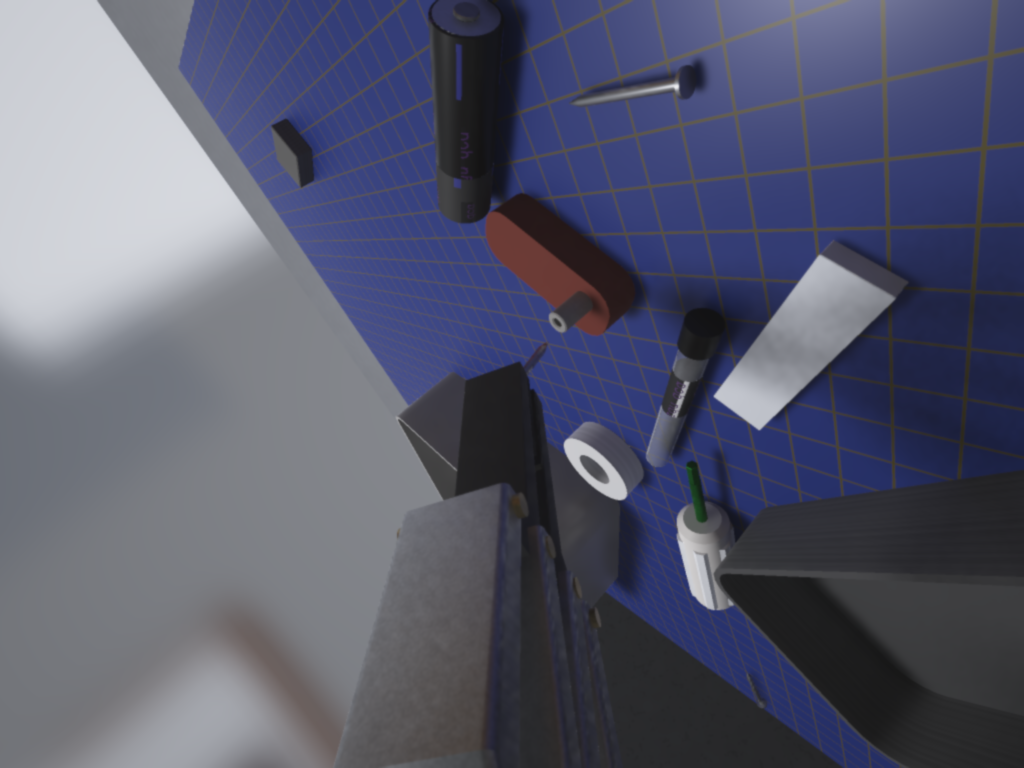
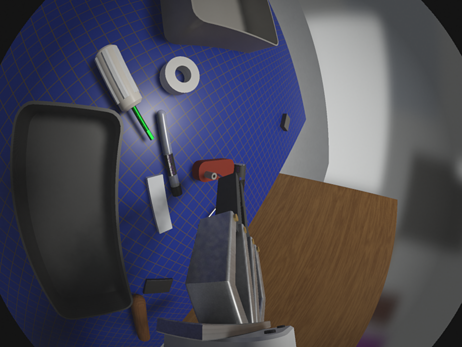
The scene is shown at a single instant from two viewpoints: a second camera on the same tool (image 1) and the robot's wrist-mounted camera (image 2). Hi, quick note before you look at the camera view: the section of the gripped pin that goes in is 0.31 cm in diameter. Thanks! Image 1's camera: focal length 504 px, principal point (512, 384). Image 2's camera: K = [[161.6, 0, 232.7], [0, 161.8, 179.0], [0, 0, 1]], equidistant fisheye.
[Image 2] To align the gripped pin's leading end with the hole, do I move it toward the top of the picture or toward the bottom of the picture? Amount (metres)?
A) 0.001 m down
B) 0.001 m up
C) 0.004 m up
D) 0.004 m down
D

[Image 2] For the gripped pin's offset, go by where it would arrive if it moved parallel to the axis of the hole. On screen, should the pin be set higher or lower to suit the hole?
lower

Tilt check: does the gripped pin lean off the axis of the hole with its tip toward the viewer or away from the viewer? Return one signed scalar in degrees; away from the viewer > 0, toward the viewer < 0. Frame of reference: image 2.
+10

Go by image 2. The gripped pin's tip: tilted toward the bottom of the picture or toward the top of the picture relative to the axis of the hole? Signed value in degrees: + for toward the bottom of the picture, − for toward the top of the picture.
-13

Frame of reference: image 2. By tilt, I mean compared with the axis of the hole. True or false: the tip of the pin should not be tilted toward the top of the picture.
True

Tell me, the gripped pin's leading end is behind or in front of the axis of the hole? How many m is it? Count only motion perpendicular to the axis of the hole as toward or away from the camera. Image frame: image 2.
In front, 0.003 m

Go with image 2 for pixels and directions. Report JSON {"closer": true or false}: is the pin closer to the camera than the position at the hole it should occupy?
{"closer": true}

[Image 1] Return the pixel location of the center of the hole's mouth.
(557, 323)

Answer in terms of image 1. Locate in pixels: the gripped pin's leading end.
(547, 341)

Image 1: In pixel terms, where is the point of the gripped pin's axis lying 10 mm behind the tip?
(533, 360)

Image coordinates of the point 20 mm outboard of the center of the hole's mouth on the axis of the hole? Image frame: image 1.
(515, 358)

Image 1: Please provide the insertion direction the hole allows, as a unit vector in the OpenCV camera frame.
[0.71, -0.61, 0.36]

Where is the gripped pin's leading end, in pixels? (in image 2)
(216, 173)

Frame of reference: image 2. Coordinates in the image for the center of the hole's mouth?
(214, 176)

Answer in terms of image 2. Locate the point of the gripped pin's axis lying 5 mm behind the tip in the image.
(218, 175)

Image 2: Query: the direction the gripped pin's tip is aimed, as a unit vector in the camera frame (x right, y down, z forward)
[-0.56, -0.38, 0.74]

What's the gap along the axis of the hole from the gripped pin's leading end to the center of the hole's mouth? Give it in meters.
0.005 m

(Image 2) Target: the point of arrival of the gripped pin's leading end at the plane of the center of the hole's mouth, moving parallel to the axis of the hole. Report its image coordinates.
(213, 172)

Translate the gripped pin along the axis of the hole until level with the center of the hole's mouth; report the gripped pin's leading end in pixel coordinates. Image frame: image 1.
(558, 332)
